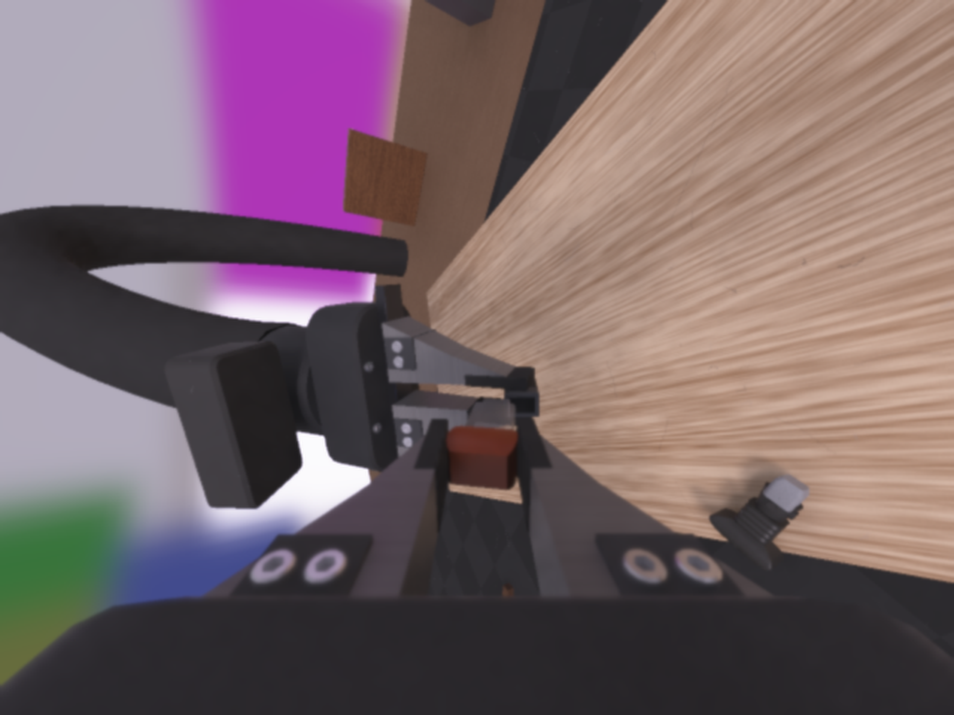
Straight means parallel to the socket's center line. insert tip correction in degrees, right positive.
-5
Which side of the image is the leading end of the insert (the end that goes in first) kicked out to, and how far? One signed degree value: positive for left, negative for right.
-5°
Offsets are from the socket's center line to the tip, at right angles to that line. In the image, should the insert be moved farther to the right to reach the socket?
Yes
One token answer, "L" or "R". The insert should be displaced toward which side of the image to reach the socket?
R
